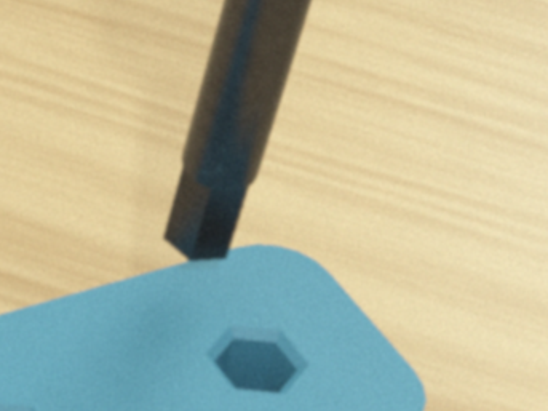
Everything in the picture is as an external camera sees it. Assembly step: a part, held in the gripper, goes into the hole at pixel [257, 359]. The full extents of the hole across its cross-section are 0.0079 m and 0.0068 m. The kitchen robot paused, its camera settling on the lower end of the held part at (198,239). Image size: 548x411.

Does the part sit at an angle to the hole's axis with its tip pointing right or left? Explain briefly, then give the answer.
Tip at (198,239)
20 mm back along its center line: (243,82)
If it were straight, that would be at (231,69)
The difference has a component of 14.6 px right
At about 11.31 px/mm, that's 14.6 / 11.31 = 1.3 mm
Its top leans asin(1.3 / 20) = 4° that way, so its tip points left
Answer: left
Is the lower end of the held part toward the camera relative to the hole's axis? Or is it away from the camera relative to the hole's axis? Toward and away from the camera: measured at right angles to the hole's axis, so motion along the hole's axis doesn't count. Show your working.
Tip at (198,239), hole at (257,359)
Gap along the axis ≈ 4.7 mm
Pushed straight in, it lands at (190,276)
Its miss has a component of 66.8 px away from the camera
Scale that way ≈ 7.08 px/mm
Offset = 66.8 / 7.08 = 9.4 mm
Answer: away
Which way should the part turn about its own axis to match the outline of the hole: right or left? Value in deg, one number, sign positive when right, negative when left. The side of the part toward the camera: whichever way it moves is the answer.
-16
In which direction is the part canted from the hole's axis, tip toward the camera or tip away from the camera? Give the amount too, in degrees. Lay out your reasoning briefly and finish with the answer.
If it were straight, the part would be seen about 50° from end-on
It's seen about 46° from end-on
Its top leans 50 - 46 = 4° toward the camera, so its tip points away from the camera
Answer: away, 4°
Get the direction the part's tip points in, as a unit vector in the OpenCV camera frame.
[-0.17, 0.68, 0.71]
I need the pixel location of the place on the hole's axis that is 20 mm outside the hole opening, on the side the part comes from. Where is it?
(295,193)
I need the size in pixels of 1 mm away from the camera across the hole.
7.3
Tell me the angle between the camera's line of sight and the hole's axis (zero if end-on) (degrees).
47°
